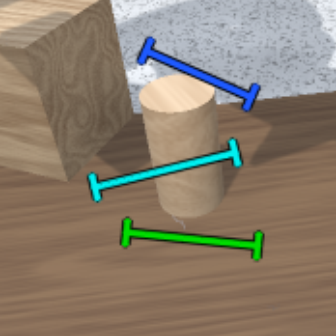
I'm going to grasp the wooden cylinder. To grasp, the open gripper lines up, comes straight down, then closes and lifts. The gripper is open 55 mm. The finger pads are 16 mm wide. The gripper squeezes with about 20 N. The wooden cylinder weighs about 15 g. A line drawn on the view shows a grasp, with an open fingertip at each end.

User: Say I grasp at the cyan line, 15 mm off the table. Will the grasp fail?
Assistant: No
